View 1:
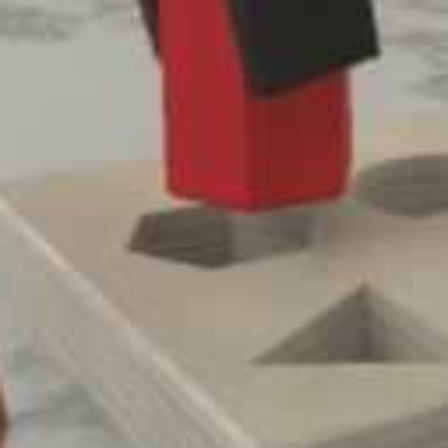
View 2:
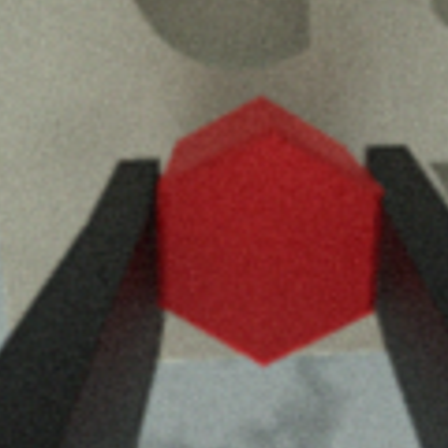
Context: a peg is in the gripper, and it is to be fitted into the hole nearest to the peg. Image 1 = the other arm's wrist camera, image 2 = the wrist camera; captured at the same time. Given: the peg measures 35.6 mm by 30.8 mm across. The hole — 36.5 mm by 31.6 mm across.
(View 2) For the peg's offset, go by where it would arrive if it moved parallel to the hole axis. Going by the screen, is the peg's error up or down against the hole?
The error is up on the screen.
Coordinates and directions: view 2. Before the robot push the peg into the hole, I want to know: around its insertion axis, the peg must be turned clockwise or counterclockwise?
Counterclockwise
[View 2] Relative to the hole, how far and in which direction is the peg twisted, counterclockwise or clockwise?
It's twisted 5° clockwise.
